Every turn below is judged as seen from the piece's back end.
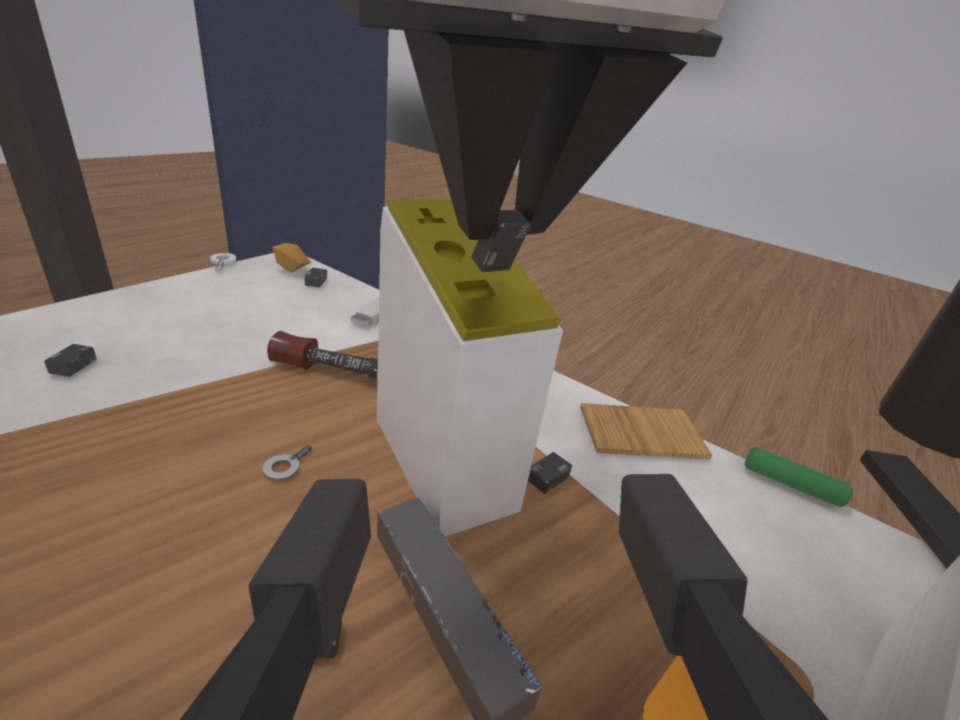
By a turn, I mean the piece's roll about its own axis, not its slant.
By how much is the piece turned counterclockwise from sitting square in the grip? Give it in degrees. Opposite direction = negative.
5
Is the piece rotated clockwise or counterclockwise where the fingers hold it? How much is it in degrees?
Counterclockwise, 5°
